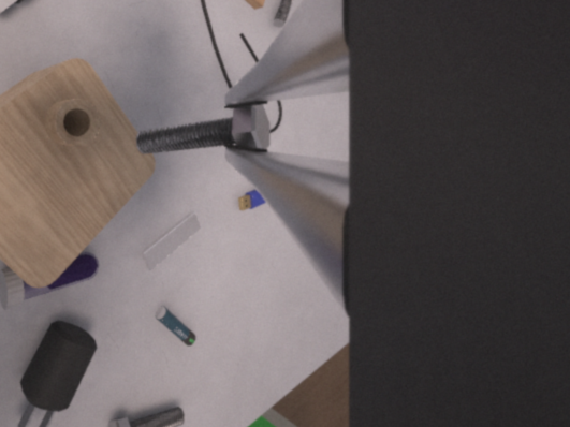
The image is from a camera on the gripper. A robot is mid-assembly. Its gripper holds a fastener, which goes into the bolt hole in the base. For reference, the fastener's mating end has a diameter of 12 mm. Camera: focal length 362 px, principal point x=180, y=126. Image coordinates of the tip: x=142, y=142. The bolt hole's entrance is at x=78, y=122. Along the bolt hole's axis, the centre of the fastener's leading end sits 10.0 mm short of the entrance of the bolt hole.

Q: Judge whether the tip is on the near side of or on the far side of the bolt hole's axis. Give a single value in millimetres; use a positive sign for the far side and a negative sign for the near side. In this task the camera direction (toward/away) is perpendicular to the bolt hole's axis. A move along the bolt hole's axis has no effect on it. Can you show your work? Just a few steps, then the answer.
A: Tip at x=142, y=142, bolt hole at x=78, y=122
Gap along the axis ≈ 10.0 mm
Pushed straight in, it lands at x=132, y=141
Its miss has a component of 53.6 px to the far side
Scale that way ≈ 1.86 px/mm
Offset = 53.6 / 1.86 = 28.8 mm
Answer: 28.8
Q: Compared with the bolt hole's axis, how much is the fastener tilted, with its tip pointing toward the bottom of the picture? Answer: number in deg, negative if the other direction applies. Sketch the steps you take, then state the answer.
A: Tip at x=142, y=142
50 mm back along its center line: x=237, y=130
If it were straight, that would be at x=215, y=146
The difference has a component of 16.6 px toward the top of the picture
At about 2.51 px/mm, that's 16.6 / 2.51 = 6.6 mm
Its rear end leans asin(6.6 / 50) = 8° that way, so its tip points toward the bottom of the picture
Answer: 8
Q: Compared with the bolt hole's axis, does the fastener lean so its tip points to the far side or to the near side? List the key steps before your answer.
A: If it were straight, the fastener would be seen about 33° from end-on
It's seen about 52° from end-on
Its rear end leans 52 - 33 = 19° to the far side, so its tip points to the near side
Answer: near side
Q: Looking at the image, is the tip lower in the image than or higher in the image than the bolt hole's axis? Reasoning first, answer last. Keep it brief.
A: Tip at x=142, y=142, bolt hole at x=78, y=122
Gap along the axis ≈ 10.0 mm
Pushed straight in, it lands at x=132, y=141
Its miss has a component of 17.6 px toward the bottom of the picture
Scale that way ≈ 2.06 px/mm
Offset = 17.6 / 2.06 = 8.5 mm
Answer: lower
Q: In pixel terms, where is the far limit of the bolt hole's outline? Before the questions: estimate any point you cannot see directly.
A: x=92, y=123
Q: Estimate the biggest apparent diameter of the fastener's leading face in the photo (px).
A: 24
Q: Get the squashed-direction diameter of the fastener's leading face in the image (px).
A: 14
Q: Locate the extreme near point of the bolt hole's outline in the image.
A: x=65, y=121
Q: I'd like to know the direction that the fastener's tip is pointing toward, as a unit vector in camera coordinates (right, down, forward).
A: [-0.84, 0.12, 0.52]
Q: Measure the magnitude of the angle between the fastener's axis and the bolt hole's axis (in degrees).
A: 20
